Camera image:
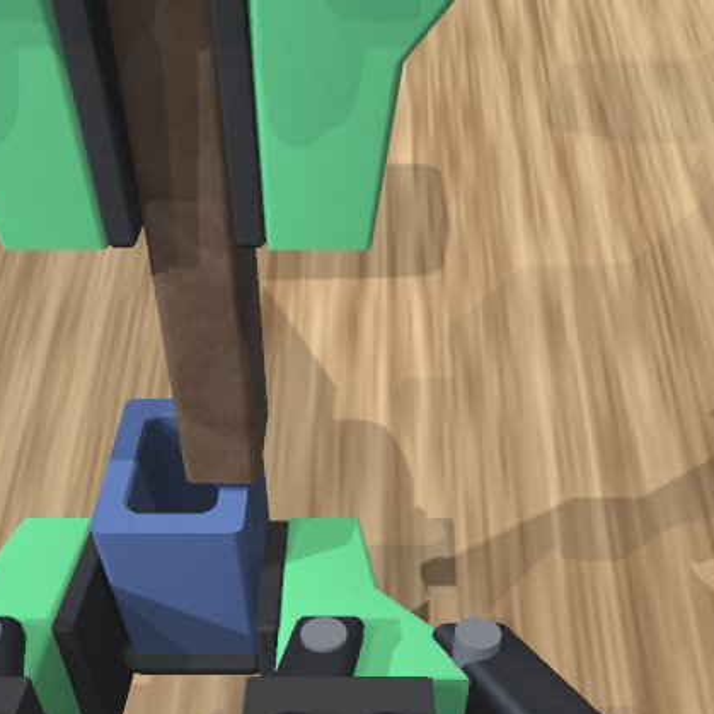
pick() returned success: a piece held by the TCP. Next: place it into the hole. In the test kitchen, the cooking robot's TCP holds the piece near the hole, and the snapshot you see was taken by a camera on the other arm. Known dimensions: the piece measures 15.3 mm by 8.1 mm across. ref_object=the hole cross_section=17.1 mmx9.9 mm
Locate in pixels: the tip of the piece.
[229, 443]

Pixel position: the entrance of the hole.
[180, 460]

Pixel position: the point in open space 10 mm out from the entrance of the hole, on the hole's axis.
[164, 385]

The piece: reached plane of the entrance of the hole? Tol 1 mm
Yes

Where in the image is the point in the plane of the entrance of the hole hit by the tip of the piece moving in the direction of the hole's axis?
[230, 449]

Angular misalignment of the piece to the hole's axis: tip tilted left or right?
Left

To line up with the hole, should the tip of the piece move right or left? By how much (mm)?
5.8 mm left

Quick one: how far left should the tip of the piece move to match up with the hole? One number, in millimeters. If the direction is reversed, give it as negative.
5.8

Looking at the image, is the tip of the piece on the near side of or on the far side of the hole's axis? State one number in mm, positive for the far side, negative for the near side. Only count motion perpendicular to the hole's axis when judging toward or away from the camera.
0.6

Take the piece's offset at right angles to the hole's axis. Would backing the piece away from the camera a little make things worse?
Yes

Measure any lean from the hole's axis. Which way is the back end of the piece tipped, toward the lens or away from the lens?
Away from the lens

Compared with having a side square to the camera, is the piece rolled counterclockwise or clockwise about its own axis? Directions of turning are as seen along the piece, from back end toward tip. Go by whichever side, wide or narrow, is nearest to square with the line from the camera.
Clockwise

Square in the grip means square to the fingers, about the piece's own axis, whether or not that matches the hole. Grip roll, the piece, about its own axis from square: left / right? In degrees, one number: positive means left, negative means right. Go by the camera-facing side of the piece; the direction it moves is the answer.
0
